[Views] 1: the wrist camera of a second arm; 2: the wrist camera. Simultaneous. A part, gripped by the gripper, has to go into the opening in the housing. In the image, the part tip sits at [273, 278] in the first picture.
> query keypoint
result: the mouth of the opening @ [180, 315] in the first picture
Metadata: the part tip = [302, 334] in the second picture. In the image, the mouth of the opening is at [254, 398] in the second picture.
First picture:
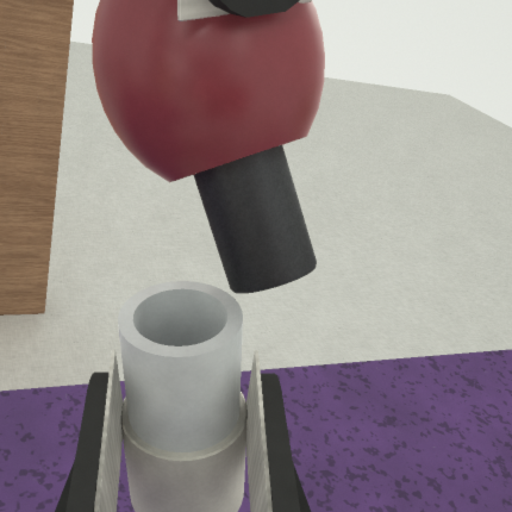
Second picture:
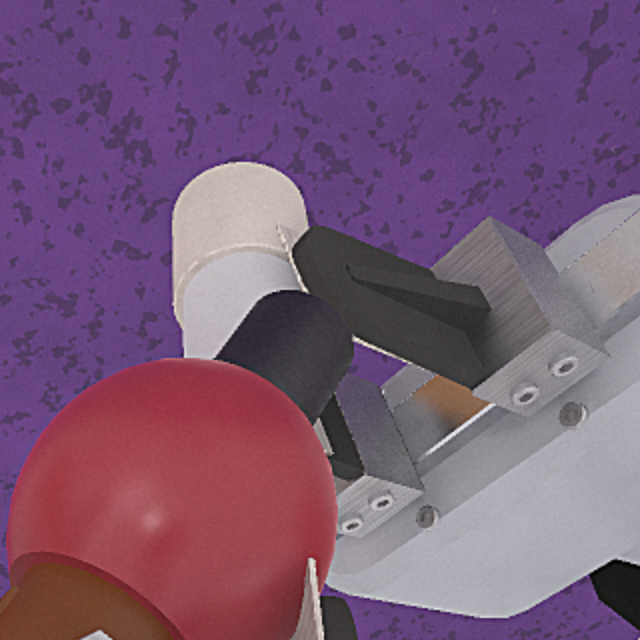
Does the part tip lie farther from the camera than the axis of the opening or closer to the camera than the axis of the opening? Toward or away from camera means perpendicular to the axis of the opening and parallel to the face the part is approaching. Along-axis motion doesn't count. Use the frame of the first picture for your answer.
Farther
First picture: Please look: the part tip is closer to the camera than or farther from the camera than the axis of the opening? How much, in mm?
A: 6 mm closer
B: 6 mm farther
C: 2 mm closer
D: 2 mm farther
B
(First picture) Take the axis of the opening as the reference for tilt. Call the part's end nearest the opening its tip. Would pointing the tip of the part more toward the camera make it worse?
Yes
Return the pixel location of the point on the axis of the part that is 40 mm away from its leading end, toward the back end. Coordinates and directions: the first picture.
[199, 38]
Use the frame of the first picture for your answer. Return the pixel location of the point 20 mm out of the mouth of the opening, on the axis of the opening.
[176, 205]
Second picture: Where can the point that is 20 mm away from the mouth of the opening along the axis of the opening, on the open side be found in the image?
[263, 505]
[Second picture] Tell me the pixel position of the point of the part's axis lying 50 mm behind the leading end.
[107, 621]
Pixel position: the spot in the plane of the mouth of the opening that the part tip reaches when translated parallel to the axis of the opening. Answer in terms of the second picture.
[300, 316]
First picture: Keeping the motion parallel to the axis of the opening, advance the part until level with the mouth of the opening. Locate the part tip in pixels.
[272, 296]
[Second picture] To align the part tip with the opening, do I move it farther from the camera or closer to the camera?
Farther
